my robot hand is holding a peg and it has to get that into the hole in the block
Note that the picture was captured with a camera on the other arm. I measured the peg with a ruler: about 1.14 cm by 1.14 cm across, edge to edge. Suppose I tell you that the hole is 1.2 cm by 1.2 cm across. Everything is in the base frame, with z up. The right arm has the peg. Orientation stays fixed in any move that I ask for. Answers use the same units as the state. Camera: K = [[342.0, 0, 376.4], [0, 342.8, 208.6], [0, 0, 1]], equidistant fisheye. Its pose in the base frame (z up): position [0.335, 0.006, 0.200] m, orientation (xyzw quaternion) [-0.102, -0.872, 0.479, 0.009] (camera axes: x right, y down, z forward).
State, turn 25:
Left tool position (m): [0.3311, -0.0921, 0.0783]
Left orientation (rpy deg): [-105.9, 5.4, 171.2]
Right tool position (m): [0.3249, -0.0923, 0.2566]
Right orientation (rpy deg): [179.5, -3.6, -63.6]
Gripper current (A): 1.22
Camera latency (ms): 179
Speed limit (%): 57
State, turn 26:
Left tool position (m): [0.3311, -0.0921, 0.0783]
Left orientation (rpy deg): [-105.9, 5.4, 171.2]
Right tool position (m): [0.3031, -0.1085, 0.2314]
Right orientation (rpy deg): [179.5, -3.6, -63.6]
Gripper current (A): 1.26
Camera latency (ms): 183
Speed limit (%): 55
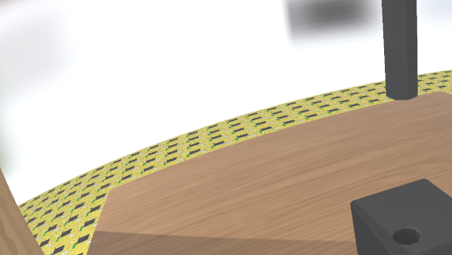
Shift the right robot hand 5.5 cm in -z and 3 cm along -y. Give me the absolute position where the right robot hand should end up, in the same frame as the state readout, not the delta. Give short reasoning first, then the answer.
Now at [0.3031, -0.1085, 0.2314]
Move by [0.0000, -0.0300, -0.0550]
x: 0.3031 + 0.0000 = 0.3031
y: -0.1085 - 0.0300 = -0.1385
z: 0.2314 - 0.0550 = 0.1764
So: [0.3031, -0.1385, 0.1764]
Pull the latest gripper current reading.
1.26 A
